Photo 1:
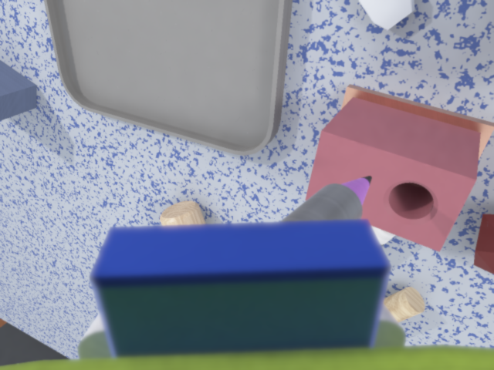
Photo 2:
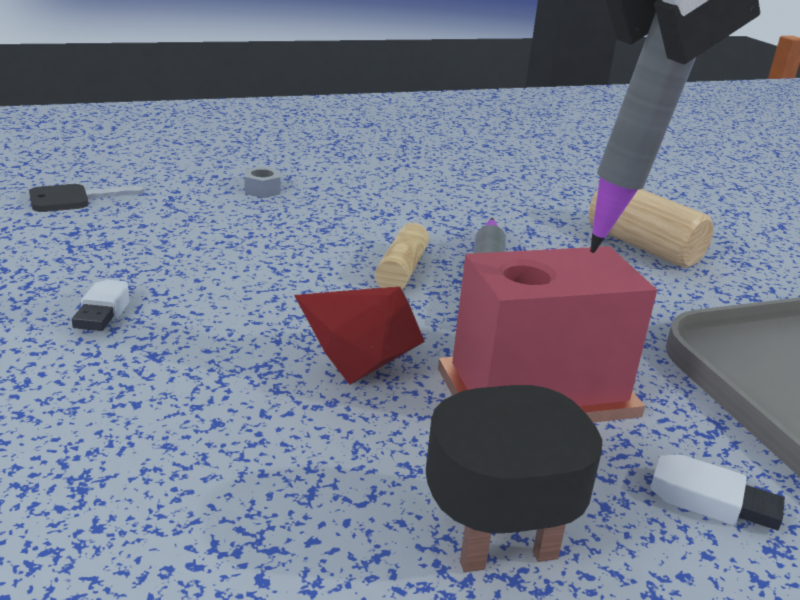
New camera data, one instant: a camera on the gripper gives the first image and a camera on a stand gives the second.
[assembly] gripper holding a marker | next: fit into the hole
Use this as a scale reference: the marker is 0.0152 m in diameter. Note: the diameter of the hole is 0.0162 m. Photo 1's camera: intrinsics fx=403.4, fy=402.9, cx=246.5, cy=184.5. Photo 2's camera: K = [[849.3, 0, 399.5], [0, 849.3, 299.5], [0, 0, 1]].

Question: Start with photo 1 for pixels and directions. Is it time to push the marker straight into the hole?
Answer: Not yet. Tilt the marker's back end 9 deg right and 3 deg away from the camera, pivoting on its leading end. Move the marker 16.3 mm right and 11.3 mm away from the camera. Then slide it straight in.
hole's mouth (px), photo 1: [409, 203]
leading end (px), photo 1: [369, 177]
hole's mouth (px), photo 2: [527, 271]
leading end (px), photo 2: [592, 251]
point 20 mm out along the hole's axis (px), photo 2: [536, 217]
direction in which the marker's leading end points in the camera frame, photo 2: [-0.23, 0.85, 0.47]
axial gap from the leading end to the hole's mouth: 12.3 mm
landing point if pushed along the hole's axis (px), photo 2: [585, 285]
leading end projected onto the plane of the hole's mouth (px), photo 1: [377, 163]
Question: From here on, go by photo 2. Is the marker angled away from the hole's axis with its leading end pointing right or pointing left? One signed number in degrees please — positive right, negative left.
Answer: -9
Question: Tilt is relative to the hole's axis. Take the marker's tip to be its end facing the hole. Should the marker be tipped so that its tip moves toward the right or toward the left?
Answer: Its tip should move toward the right.
